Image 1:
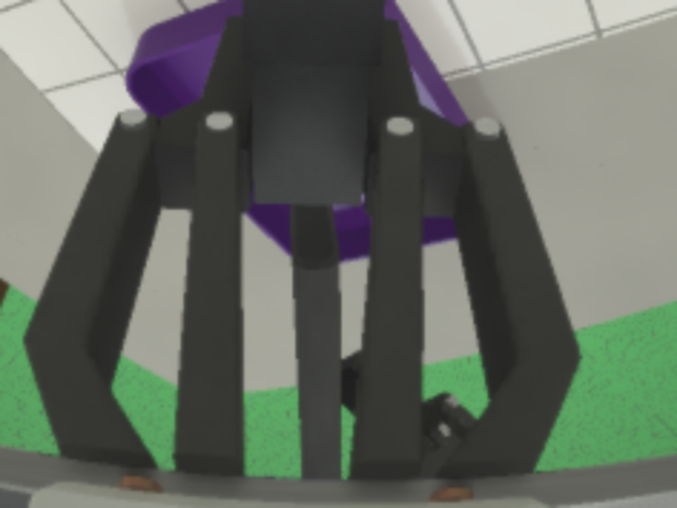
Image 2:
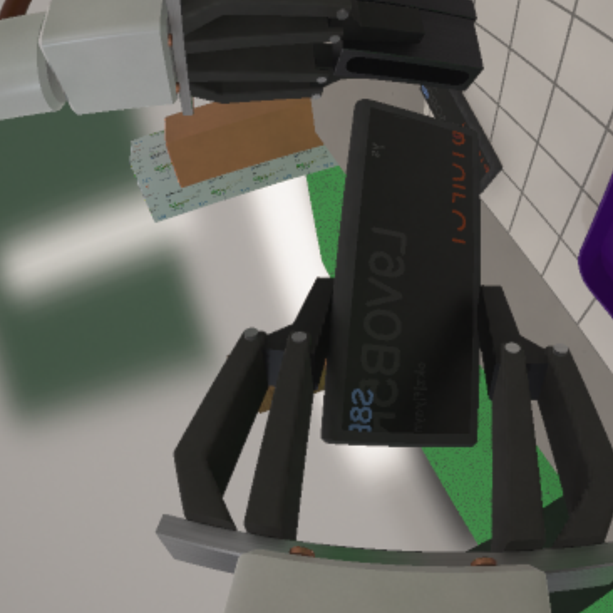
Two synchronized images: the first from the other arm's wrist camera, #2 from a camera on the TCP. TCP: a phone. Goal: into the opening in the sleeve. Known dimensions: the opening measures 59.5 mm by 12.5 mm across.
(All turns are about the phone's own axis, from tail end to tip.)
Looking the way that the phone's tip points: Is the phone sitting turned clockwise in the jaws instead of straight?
Yes
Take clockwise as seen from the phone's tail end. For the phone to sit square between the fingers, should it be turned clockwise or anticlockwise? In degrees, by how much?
Anticlockwise, 22°
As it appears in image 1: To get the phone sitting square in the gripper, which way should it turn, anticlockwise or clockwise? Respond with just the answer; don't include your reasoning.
Clockwise
